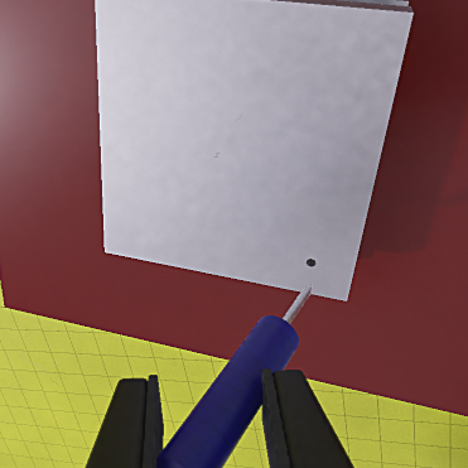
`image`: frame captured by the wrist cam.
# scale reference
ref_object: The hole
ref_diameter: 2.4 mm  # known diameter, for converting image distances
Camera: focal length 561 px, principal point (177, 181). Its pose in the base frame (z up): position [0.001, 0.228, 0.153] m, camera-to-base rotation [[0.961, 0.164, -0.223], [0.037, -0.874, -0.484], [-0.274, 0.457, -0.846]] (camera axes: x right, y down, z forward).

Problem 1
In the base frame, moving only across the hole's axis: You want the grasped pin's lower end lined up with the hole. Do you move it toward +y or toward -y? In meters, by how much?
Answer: 0.0005 m -y

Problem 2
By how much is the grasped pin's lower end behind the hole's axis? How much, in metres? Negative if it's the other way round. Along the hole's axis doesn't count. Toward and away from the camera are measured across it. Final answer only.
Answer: -0.0004

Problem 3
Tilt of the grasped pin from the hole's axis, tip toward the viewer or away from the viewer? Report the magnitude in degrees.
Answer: 1° toward

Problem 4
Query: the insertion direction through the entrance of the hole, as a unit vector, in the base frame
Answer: [0.00, 0.00, -1.00]

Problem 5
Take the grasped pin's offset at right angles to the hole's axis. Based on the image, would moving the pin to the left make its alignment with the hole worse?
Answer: No

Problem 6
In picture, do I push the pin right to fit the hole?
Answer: No

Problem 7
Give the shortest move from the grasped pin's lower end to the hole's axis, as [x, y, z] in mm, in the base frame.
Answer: [-0.7, -0.5, 0.0]

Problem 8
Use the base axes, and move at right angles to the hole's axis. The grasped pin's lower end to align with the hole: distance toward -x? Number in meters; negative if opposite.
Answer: 0.0007

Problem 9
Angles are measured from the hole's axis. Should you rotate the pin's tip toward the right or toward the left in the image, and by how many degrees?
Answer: Toward the left, 17°

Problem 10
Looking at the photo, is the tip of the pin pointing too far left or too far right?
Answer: It's pointing too far right.

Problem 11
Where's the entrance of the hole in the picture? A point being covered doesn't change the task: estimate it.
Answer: (311, 262)

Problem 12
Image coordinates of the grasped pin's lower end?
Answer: (311, 284)

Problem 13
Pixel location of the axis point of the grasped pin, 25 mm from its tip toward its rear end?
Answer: (263, 354)

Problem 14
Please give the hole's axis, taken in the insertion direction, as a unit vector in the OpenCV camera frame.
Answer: [0.27, -0.46, 0.85]

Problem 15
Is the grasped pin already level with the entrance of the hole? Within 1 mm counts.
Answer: No

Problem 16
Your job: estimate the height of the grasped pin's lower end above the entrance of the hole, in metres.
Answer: 0.0091

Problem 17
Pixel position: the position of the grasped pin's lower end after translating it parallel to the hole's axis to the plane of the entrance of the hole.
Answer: (314, 261)

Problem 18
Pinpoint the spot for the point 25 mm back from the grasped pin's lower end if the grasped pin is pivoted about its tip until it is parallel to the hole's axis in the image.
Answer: (302, 364)
